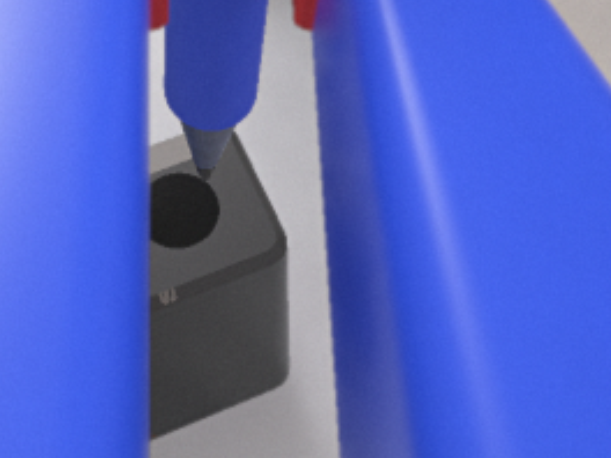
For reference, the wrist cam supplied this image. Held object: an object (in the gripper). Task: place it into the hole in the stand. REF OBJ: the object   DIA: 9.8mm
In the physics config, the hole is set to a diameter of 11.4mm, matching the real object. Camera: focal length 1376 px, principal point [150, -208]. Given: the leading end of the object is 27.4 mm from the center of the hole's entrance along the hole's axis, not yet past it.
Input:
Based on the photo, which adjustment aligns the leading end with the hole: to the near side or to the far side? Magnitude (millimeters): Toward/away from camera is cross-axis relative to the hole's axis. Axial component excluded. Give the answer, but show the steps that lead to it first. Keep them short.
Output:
Leading end at [204, 178], hole at [178, 209]
Gap along the axis ≈ 27.4 mm
Pushed straight in, it lands at [215, 288]
Its miss has a component of 82.2 px to the near side
Scale that way ≈ 6.99 px/mm
Offset = 82.2 / 6.99 = 11.8 mm
Answer: Far side, 11.8 mm
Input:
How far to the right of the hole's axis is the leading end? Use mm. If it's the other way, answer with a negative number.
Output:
3.7
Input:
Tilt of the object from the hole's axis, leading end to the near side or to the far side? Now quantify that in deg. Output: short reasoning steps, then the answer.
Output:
Leading end at [204, 178]
30 mm back along its center line: [213, 44]
If it were straight, that would be at [189, 23]
The difference has a component of 22.8 px to the near side
At about 8.14 px/mm, that's 22.8 / 8.14 = 2.8 mm
Its rear end leans asin(2.8 / 30) = 5° that way, so its leading end points to the far side
Answer: Far side, 5°
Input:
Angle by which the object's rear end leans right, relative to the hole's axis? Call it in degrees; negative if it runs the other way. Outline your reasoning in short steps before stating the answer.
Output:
Leading end at [204, 178]
30 mm back along its center line: [213, 44]
If it were straight, that would be at [189, 23]
The difference has a component of 21.3 px right
At about 9.93 px/mm, that's 21.3 / 9.93 = 2.1 mm
Its rear end leans asin(2.1 / 30) = 4° that way, so its leading end points left
Answer: 4
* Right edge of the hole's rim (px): [219, 205]
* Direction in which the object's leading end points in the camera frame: [0.00, 0.66, 0.75]
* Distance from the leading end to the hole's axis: 12.4 mm
